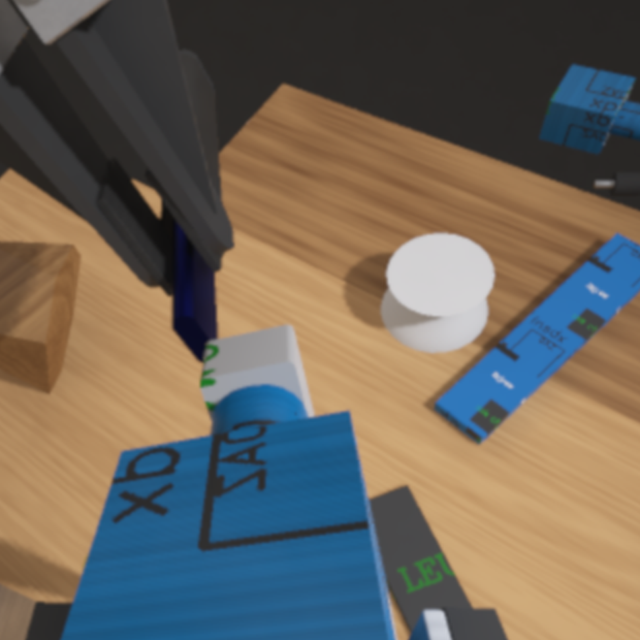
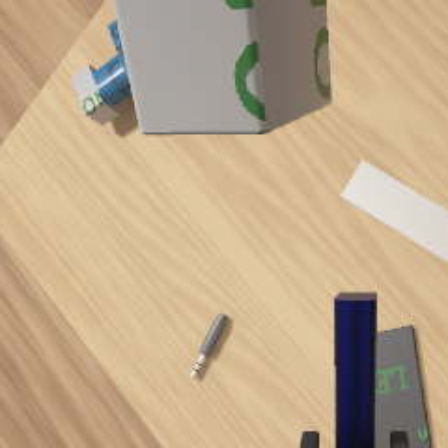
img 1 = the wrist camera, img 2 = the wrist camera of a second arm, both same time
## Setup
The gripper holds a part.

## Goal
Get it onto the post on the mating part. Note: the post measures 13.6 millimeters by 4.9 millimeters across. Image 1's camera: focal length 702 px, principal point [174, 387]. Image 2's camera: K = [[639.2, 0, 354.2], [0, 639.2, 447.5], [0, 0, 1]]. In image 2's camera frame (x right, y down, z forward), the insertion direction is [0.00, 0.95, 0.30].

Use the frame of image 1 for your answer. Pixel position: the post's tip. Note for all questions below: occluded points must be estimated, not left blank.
[195, 340]
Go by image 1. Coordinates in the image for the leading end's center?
[264, 392]
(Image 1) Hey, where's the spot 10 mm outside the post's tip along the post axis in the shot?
[196, 377]
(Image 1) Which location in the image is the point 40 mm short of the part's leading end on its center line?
[259, 566]
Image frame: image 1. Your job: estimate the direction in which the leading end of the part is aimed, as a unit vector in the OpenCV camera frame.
[0.12, -0.51, 0.85]
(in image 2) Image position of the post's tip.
[356, 295]
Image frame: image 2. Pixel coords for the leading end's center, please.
[245, 117]
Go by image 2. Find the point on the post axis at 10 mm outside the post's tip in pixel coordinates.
[357, 207]
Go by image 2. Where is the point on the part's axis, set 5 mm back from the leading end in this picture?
[239, 66]
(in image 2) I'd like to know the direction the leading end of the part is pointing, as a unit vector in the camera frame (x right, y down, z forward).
[0.04, 0.82, 0.57]
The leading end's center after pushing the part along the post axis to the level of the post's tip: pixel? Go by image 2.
[253, 295]
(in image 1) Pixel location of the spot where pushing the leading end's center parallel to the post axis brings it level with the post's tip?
[255, 315]
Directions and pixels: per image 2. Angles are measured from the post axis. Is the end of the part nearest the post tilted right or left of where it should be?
right
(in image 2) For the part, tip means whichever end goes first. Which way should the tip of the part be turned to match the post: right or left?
Left
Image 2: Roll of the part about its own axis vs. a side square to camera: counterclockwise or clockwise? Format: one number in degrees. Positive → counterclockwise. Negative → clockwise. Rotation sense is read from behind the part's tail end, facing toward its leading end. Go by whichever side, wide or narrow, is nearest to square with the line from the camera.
-24
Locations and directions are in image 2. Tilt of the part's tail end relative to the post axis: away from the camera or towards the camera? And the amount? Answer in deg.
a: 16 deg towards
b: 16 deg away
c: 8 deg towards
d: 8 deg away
a
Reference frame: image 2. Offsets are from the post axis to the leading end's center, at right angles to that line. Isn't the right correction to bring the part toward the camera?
Yes
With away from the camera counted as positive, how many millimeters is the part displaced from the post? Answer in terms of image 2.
1.6 mm
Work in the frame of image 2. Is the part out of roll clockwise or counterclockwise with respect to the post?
clockwise
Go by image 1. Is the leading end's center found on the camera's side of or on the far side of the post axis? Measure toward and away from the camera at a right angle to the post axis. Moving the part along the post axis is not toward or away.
camera's side
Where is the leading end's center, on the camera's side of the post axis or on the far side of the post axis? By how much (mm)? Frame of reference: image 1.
camera's side, 5.2 mm
